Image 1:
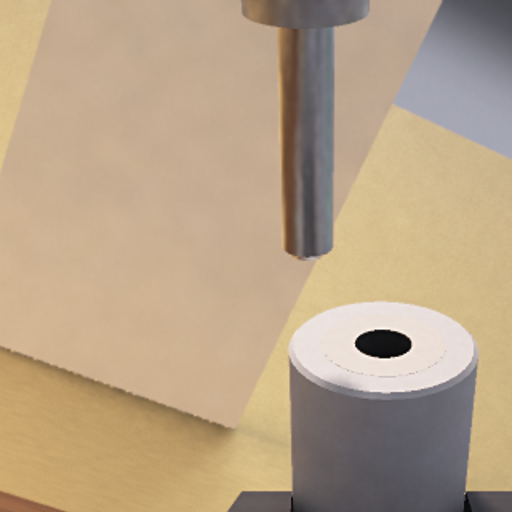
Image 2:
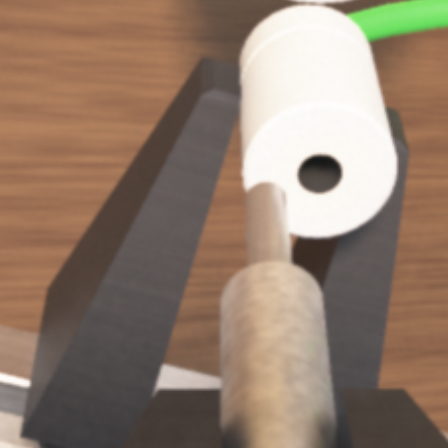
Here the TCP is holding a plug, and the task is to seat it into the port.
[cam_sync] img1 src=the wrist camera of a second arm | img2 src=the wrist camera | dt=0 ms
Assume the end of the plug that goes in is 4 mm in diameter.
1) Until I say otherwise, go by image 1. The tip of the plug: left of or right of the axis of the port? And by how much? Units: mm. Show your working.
Leading end at (308, 252), port at (383, 344)
Gap along the axis ≈ 8.1 mm
Pushed straight in, it lands at (309, 342)
Its miss has a component of 74.4 px left
Scale that way ≈ 12.11 px/mm
Offset = 74.4 / 12.11 = 6.1 mm
Final answer: Left, 6.1 mm
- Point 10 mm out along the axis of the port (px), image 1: (387, 230)
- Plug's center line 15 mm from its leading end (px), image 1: (305, 55)
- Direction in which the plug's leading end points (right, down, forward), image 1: [0.00, 0.80, 0.60]
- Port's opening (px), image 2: (319, 173)
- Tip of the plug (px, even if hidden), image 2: (265, 196)
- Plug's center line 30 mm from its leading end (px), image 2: (276, 392)
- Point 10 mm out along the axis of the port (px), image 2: (326, 223)
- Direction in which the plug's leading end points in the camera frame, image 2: [0.02, -0.60, 0.80]
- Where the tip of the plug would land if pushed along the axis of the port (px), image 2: (263, 156)

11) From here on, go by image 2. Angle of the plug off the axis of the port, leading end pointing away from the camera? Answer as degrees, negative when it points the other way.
-1

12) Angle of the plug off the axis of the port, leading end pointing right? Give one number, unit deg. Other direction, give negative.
0
